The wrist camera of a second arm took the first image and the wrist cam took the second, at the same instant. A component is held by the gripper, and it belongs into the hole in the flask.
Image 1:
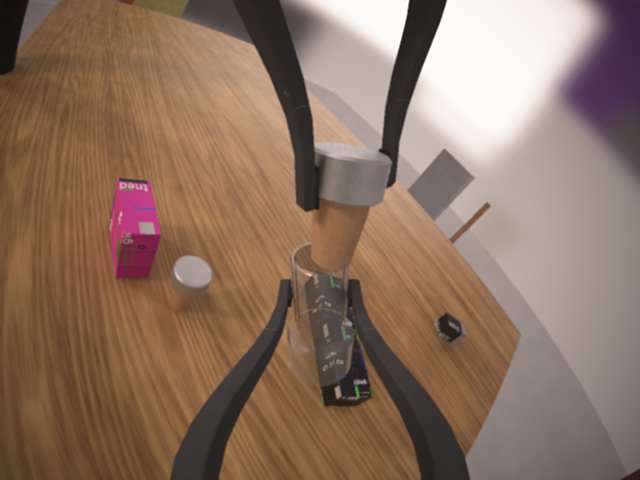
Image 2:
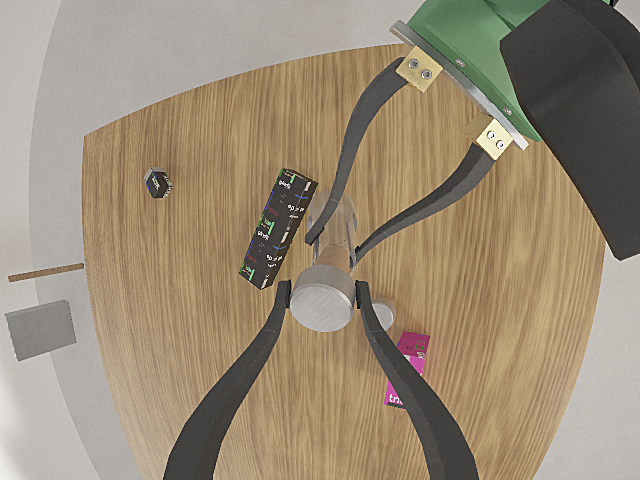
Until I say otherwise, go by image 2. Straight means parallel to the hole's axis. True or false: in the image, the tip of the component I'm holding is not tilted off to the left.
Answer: True
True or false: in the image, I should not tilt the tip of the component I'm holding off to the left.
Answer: False
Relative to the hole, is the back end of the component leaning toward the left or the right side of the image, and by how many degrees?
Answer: Toward the left side, 10.7 degrees
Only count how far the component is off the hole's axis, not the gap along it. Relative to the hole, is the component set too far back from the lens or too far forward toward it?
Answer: Too far forward toward the lens, 8.0 mm.
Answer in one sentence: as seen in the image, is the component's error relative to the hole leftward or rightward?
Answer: Its error is rightward.
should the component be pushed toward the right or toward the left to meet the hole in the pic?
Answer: toward the left
